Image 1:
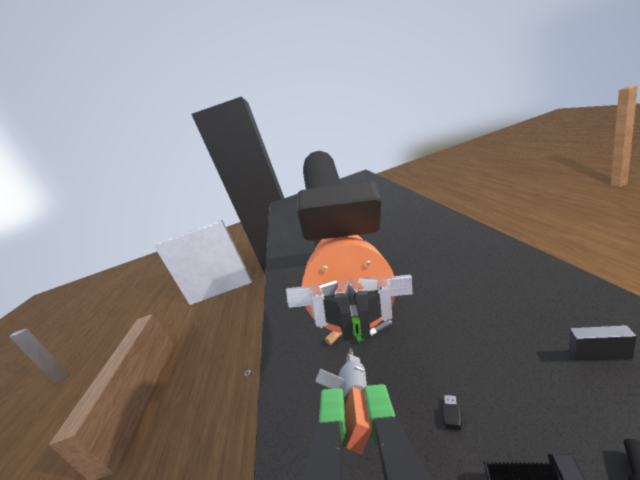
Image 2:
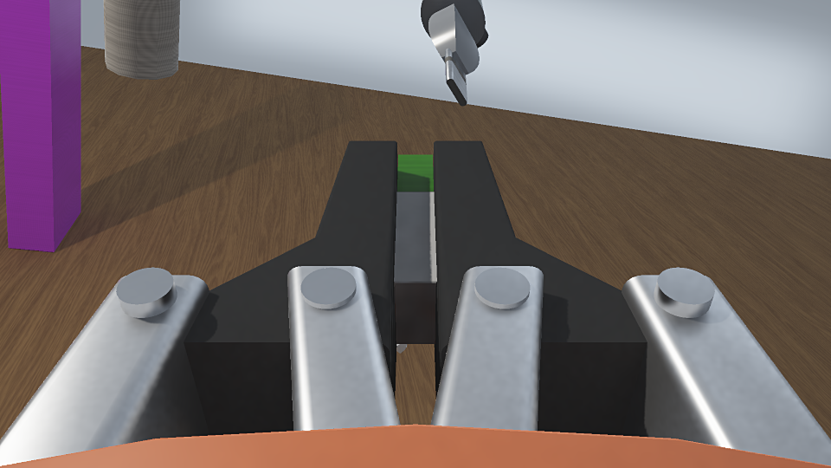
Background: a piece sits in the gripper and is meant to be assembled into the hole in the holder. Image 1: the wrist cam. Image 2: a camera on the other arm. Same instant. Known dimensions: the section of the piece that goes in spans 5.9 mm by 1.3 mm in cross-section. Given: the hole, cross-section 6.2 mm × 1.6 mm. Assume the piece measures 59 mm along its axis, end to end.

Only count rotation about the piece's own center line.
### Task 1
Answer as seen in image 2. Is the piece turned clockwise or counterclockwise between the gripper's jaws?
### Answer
Counterclockwise

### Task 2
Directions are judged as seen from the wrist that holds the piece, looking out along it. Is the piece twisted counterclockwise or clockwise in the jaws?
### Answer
Clockwise

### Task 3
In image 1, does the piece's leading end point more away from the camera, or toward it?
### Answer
Away

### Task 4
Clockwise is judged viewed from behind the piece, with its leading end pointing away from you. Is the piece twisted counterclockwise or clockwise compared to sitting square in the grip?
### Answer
Clockwise
